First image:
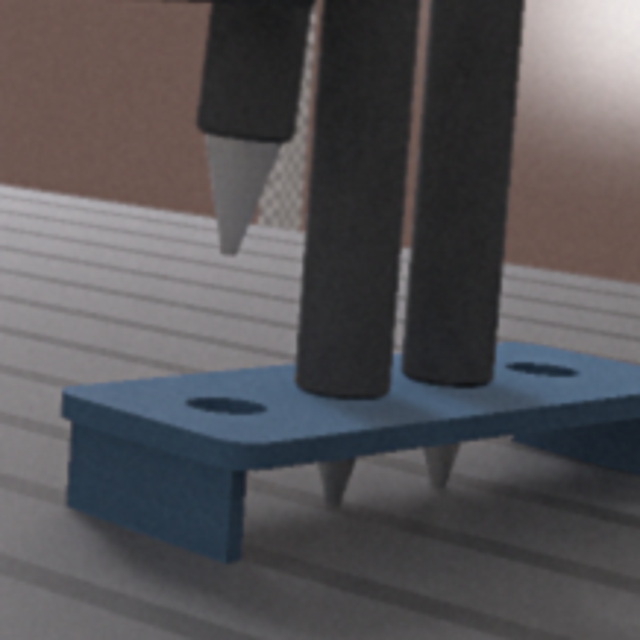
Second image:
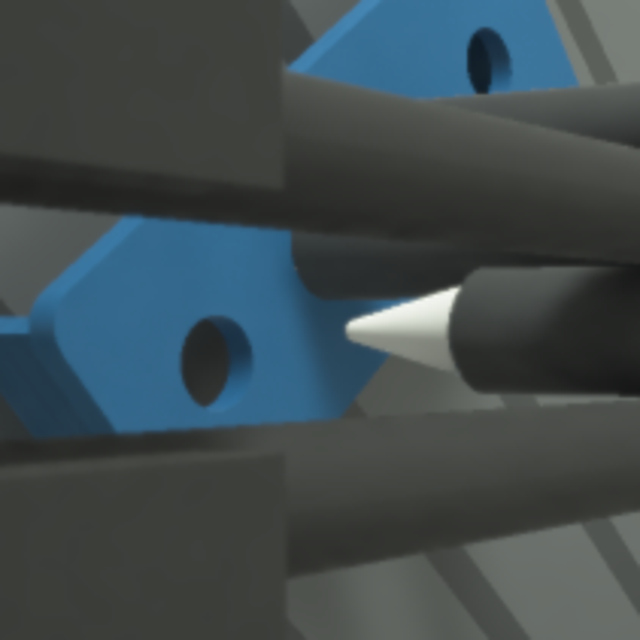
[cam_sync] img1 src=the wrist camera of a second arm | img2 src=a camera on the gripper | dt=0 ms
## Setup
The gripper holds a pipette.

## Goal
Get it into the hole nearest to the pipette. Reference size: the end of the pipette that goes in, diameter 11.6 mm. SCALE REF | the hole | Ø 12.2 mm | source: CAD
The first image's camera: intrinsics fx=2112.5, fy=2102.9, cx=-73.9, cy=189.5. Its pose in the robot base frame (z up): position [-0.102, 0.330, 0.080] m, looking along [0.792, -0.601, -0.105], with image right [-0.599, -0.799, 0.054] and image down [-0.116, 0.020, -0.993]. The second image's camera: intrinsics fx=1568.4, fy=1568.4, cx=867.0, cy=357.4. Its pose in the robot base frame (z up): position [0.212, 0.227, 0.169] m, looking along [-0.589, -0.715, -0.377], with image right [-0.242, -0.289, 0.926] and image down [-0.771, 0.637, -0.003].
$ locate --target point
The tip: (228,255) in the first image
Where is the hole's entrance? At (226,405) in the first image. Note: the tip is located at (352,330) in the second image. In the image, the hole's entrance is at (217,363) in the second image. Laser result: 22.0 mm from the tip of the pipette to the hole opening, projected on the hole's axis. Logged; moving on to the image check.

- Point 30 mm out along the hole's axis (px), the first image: (240,204)
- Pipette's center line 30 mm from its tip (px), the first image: (255,54)
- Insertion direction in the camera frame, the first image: [-0.05, 0.99, 0.10]
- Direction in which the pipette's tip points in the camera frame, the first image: [-0.11, 0.99, 0.12]
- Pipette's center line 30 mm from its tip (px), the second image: (572,331)
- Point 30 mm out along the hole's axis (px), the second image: (411,362)
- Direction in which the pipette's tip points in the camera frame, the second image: [-0.95, -0.01, 0.32]
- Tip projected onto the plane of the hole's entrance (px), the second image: (212,332)
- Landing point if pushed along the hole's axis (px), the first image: (218,400)
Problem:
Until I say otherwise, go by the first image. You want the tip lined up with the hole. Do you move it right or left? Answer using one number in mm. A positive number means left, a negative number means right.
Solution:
-1.2
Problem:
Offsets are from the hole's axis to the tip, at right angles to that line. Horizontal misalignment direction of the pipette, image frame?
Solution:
left
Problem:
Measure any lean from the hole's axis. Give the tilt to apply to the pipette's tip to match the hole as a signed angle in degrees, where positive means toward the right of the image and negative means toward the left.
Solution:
+3°
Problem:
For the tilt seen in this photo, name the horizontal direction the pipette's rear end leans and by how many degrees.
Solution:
Right, 3°
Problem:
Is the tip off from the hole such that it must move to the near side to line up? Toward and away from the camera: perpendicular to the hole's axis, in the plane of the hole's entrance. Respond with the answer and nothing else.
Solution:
Yes
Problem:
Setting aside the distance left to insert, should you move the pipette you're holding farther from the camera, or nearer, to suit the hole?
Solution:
Nearer
